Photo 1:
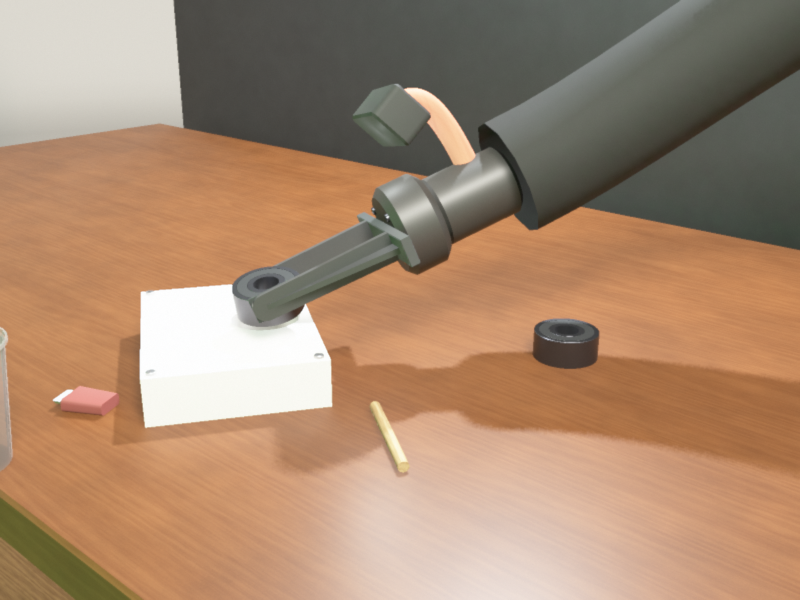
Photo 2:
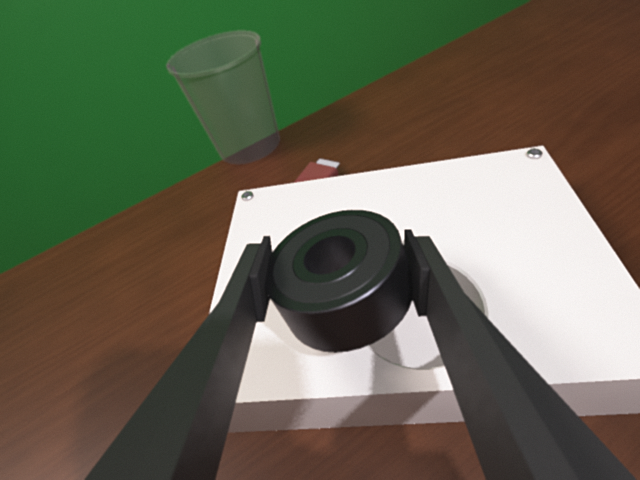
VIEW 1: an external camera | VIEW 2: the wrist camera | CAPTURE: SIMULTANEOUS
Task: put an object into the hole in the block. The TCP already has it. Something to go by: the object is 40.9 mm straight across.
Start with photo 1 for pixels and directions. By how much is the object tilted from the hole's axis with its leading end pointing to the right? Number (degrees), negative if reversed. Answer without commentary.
7
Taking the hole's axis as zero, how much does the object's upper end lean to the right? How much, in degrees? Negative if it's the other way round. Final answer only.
-7
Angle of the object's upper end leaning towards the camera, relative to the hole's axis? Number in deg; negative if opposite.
9
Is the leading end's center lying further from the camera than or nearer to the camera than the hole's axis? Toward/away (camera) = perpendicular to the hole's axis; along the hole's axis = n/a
nearer
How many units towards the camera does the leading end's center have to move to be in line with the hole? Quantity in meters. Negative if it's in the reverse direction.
-0.0210
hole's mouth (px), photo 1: (264,317)
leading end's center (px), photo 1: (270,308)
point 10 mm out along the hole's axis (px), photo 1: (264,301)
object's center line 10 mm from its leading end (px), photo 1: (268,294)
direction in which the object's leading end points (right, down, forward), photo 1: [0.09, 0.86, 0.51]
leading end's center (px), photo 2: (347,294)
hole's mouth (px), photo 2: (417,306)
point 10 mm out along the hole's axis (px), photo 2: (416,288)
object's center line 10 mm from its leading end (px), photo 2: (337,272)
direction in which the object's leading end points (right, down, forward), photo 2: [0.34, 0.73, 0.59]
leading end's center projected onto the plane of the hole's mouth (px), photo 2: (353,316)
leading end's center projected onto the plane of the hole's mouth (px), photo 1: (272,329)
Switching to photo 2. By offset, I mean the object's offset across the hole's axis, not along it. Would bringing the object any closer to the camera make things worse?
Yes
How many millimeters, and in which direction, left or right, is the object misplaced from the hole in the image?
21.3 mm, left
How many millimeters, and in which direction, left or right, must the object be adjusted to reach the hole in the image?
21.3 mm, right
